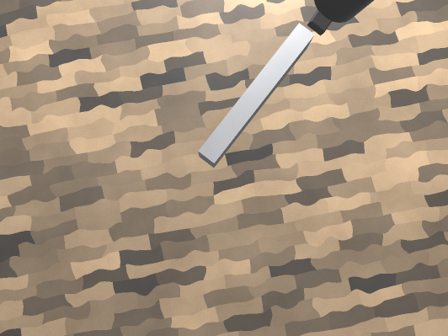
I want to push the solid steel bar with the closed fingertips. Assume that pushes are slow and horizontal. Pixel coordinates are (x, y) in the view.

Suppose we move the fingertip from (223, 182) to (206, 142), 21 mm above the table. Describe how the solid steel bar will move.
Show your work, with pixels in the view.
In the view, it goes mostly up.
The center of mass is at (255, 97).
The push's line passes left of the center of mass.
Pushing up, left of the center of mass, turns it clockwise.
Answer: It slides, and turns clockwise by about 15° (seen from above).
